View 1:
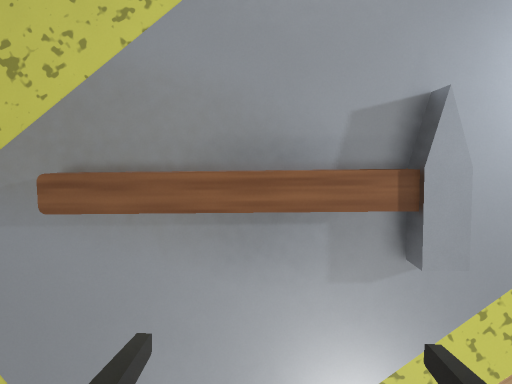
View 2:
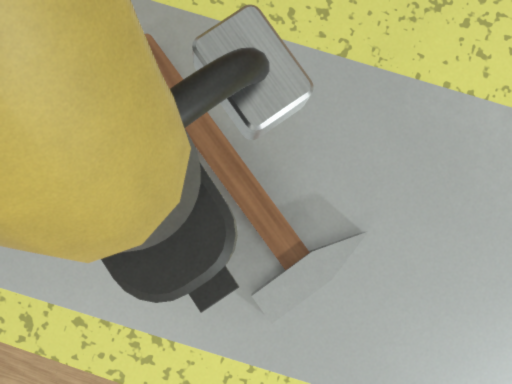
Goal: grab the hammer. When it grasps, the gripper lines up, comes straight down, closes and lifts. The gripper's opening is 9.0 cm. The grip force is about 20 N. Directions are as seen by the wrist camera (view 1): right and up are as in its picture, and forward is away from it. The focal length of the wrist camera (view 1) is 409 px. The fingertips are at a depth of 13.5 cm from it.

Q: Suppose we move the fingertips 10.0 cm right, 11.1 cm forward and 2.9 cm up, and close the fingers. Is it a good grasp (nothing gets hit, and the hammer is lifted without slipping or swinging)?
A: Yes.

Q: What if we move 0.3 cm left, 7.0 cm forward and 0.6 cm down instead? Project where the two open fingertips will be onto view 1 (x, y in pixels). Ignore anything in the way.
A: [180, 302] and [360, 309]

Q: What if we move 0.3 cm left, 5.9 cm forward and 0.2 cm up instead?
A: [177, 293] and [366, 300]

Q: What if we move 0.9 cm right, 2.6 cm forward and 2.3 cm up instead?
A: [191, 260] and [419, 268]
